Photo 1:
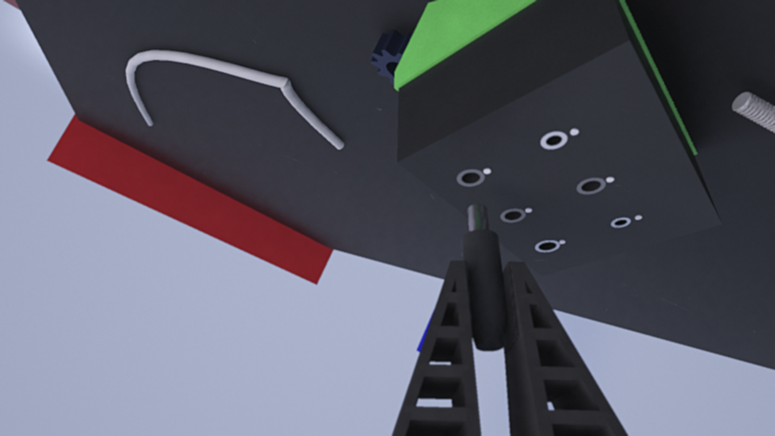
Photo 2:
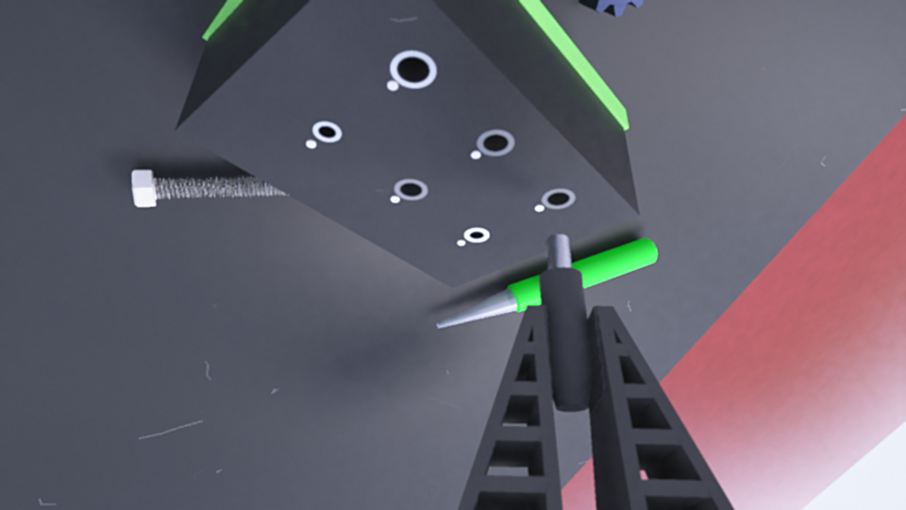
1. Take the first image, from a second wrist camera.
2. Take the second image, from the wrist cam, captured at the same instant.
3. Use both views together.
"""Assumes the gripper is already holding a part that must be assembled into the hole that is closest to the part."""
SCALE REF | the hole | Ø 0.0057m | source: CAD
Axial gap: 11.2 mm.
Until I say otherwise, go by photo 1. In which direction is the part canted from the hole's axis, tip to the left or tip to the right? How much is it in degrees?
0°
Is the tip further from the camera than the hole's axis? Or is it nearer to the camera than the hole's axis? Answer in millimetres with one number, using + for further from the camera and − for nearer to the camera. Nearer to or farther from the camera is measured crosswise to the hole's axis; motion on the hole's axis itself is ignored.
-0.5
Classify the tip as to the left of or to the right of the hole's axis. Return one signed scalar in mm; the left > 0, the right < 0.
-1.2
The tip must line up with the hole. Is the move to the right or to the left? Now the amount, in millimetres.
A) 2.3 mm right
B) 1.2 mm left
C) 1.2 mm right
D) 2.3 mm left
B
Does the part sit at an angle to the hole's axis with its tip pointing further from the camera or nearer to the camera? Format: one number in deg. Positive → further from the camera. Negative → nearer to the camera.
2
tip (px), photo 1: (477, 207)
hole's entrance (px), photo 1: (470, 178)
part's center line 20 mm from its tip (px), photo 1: (482, 267)
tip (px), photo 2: (557, 237)
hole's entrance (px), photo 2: (558, 198)
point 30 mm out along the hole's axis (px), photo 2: (568, 305)
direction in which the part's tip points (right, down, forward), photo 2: [0.02, -0.88, 0.48]
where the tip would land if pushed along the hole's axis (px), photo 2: (553, 200)
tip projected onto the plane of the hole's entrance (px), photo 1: (474, 176)
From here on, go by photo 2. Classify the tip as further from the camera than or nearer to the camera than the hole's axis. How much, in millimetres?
0.5 mm further
